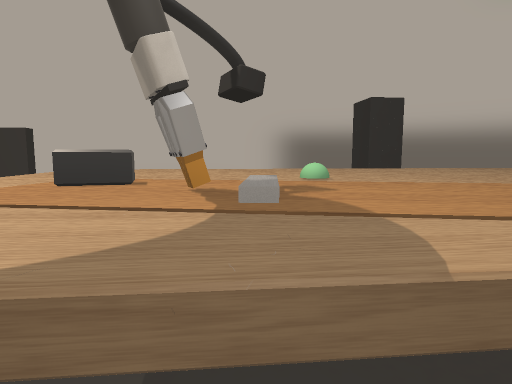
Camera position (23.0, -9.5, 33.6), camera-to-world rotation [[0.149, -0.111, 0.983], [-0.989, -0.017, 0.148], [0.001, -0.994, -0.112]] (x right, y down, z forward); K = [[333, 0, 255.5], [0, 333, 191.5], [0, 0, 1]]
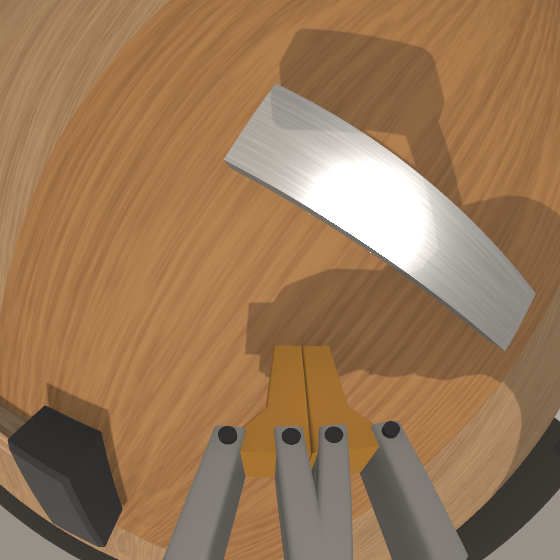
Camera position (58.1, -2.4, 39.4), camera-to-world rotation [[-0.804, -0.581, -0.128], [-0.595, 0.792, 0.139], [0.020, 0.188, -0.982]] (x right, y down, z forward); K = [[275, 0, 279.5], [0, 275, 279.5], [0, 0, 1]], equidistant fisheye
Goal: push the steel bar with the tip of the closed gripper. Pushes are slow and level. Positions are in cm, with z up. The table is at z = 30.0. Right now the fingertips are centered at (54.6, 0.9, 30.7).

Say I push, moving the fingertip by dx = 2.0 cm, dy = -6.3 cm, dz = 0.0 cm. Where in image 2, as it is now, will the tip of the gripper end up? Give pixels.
(368, 183)

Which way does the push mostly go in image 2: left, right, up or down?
up

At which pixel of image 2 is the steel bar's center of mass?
(420, 234)

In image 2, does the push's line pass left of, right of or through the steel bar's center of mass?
Left of it

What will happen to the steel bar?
It slides, and turns clockwise by about 25° (seen from above).
